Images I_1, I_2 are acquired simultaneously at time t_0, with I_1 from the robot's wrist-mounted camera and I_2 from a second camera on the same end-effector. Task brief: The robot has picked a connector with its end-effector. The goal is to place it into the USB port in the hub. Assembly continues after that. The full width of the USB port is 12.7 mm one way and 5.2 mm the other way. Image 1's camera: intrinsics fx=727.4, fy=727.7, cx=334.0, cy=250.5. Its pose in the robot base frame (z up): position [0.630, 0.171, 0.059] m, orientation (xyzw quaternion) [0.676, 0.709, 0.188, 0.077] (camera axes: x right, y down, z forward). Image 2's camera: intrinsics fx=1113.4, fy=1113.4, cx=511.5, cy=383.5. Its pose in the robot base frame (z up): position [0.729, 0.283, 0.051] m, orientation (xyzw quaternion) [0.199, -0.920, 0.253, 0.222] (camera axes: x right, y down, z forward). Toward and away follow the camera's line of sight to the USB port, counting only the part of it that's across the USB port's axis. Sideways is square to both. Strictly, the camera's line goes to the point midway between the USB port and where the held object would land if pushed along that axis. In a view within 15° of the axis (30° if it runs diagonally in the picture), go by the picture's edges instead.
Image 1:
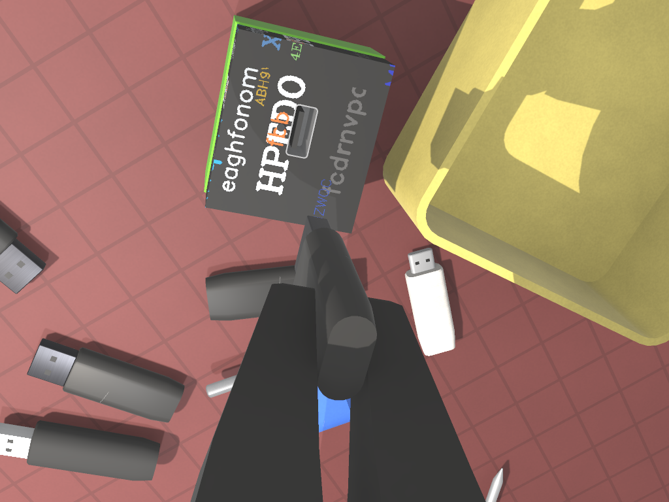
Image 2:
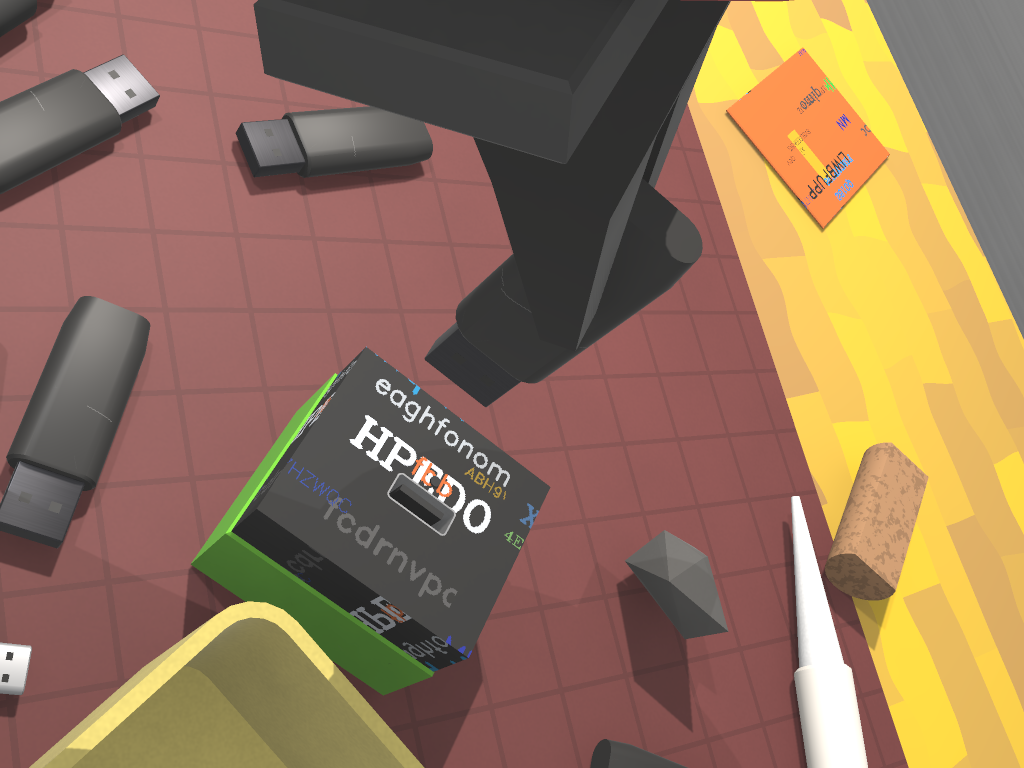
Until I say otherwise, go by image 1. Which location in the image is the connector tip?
(310, 243)
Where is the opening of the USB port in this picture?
(301, 131)
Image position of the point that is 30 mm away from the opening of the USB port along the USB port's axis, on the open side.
(316, 162)
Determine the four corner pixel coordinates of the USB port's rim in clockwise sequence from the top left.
(297, 104), (317, 109), (306, 157), (286, 153)
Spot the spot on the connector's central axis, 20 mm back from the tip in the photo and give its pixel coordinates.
(323, 282)
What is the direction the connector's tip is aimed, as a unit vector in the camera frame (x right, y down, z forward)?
[-0.14, -0.37, 0.92]
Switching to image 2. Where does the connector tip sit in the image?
(460, 374)
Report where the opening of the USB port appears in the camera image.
(422, 504)
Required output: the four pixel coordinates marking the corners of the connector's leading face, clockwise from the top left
(436, 339), (497, 387), (485, 408), (423, 359)
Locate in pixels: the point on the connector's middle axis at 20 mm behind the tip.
(530, 317)
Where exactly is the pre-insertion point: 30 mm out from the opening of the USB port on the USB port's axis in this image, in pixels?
(505, 449)
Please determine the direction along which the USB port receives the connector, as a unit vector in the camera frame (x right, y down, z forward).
[-0.51, 0.38, 0.77]
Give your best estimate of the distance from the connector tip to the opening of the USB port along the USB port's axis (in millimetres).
40.2 mm
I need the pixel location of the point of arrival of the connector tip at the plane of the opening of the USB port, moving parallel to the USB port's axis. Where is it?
(354, 460)
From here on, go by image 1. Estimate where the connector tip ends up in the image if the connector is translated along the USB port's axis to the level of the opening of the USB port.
(293, 187)
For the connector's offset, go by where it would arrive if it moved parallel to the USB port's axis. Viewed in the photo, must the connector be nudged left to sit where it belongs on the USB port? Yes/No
No
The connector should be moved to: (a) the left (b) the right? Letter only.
b
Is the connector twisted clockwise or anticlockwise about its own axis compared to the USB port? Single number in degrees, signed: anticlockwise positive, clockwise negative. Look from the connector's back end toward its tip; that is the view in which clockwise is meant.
0
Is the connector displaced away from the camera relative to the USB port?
Yes
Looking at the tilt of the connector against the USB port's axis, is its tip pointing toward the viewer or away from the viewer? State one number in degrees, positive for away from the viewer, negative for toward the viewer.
0
